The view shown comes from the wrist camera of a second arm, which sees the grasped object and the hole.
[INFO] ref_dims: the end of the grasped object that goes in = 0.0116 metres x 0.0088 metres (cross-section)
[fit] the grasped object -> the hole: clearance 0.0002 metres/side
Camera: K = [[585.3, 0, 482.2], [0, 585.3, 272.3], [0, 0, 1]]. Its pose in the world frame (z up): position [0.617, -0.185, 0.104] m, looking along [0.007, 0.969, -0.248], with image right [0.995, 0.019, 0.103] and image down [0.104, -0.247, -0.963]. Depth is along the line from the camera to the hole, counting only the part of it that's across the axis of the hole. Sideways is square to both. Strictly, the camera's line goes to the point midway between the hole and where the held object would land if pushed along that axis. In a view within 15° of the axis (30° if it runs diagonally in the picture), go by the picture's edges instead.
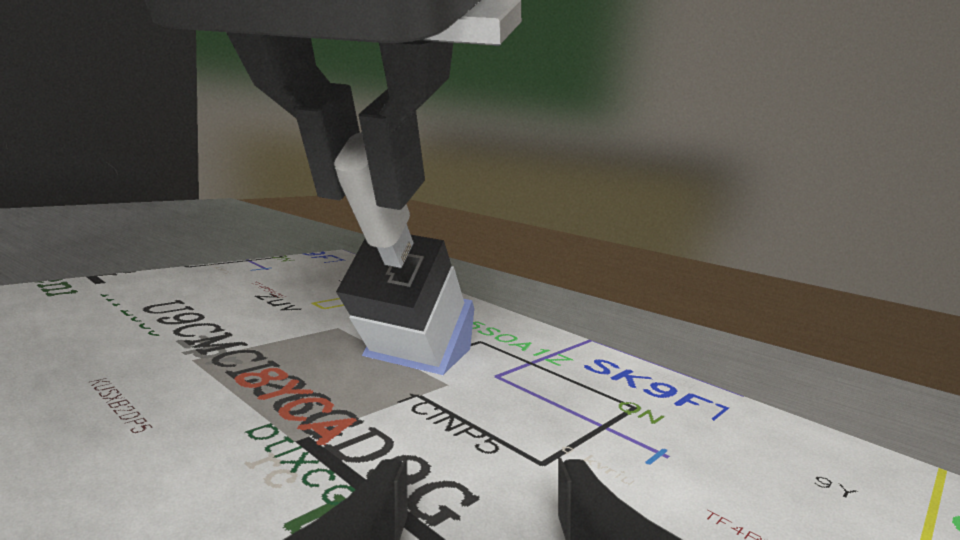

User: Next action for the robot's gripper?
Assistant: It's lined up and straight, so slide it straight in.
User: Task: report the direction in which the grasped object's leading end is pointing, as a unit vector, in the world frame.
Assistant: [0.20, 0.63, -0.75]
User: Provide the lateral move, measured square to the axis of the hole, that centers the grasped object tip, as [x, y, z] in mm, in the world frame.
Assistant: [0.1, 0.0, 0.0]
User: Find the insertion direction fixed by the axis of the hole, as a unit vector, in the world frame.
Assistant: [0.20, 0.63, -0.75]
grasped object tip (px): (399, 254)
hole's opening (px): (405, 269)
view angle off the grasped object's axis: 41°
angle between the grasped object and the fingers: 15°
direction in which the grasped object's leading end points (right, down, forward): [0.13, 0.59, 0.80]
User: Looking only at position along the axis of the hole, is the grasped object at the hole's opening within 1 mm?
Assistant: no
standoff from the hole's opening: 9.4 mm
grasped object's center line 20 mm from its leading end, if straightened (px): (384, 218)
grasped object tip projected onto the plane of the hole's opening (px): (405, 269)
